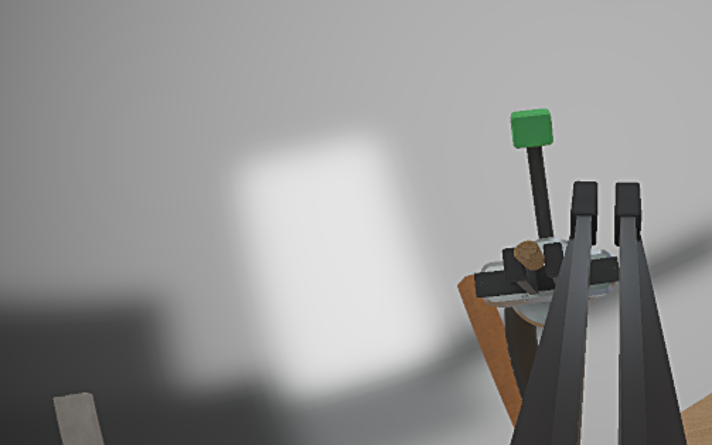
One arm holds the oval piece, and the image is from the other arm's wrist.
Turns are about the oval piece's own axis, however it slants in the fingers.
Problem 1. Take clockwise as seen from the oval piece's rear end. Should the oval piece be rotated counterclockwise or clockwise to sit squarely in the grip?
counterclockwise
